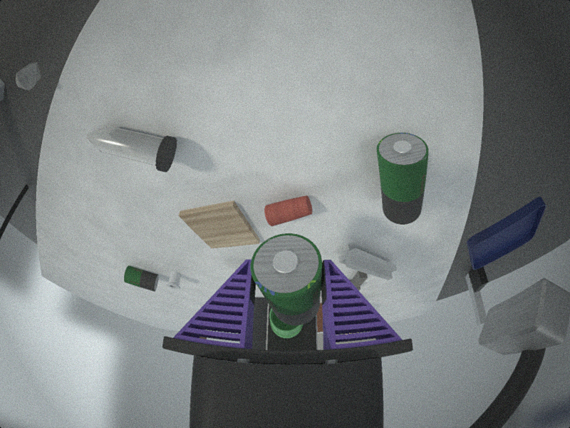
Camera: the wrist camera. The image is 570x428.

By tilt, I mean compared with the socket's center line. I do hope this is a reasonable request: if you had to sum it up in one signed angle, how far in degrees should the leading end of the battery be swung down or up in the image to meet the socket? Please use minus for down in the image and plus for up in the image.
+4°
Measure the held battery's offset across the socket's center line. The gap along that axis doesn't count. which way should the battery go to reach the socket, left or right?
left
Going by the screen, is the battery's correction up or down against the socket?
The correction is up on the screen.
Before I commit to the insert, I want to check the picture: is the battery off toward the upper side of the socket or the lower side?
It's off toward the lower side in the picture.
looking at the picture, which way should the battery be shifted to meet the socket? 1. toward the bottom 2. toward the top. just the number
2
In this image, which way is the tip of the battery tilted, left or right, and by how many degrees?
Right, 6 degrees
